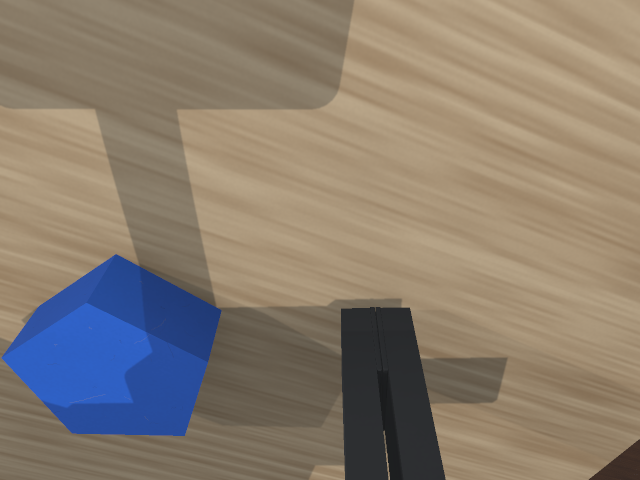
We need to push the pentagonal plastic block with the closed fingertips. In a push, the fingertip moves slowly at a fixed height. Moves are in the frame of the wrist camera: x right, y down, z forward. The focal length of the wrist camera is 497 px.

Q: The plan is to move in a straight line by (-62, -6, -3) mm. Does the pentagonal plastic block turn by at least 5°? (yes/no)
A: yes

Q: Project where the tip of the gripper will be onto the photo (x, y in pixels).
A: (133, 317)

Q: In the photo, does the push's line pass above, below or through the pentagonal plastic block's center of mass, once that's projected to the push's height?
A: Above it
